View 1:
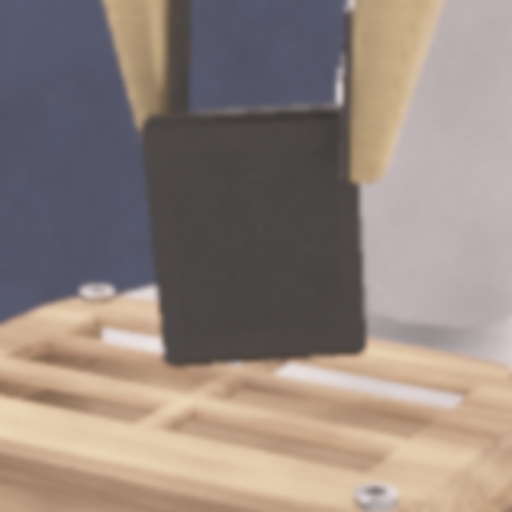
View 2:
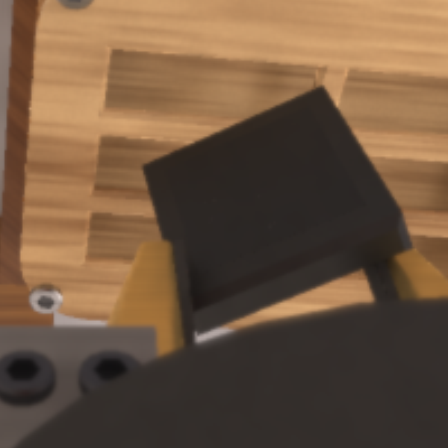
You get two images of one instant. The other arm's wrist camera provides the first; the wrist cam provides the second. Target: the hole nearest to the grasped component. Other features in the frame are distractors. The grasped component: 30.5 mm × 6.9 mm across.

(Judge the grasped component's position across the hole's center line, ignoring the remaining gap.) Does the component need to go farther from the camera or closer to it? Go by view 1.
Closer to the camera, by 3 mm.
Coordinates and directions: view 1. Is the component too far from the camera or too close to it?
Too far from the camera, by 3 mm.
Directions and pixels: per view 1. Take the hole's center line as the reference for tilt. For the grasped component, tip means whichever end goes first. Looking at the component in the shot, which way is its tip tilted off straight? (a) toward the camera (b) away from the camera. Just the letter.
a
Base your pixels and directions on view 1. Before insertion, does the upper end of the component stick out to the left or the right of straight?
left
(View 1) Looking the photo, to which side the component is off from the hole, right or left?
Left
